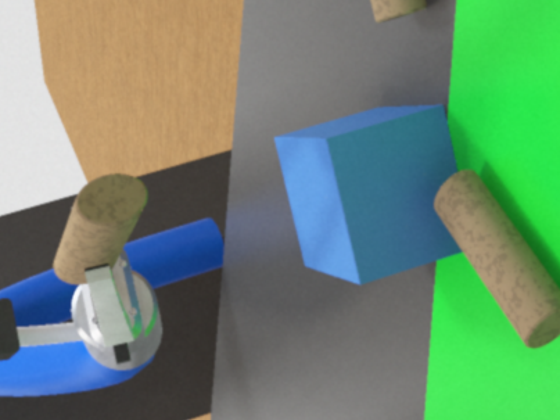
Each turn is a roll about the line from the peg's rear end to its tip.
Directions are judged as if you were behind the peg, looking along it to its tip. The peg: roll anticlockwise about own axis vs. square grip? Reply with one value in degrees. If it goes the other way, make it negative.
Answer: -10
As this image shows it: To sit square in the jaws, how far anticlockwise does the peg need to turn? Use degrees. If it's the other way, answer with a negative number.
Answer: -10
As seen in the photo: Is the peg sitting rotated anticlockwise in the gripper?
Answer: Yes
